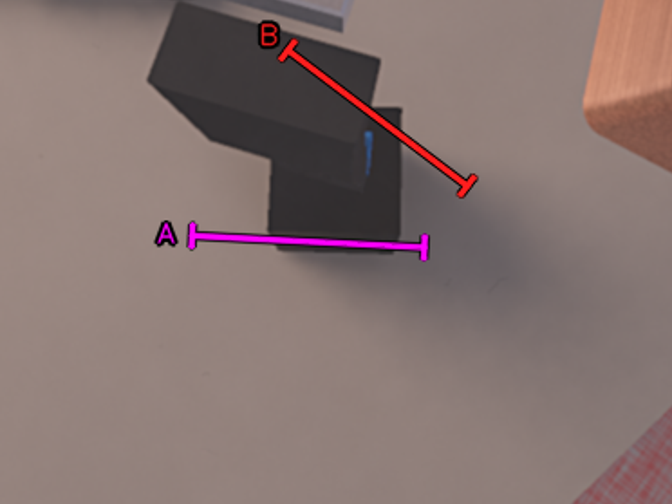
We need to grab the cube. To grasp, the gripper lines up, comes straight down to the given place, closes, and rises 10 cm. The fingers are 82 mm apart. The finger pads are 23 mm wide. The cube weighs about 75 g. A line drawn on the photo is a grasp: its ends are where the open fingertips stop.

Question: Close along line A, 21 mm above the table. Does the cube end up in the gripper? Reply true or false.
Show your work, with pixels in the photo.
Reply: Open fingertips: [192, 235] and [424, 247]
Way in: clear.
The fingers overlap it by 22 mm from their tips.
Width at the pads: 44 mm
Once gripped, the pads press on it head-on.
Weight: about 75 g
Center of mass: [336, 183], 19 mm horizontally from the middle of where it's gripped
The pads can hold that.
Answer: true
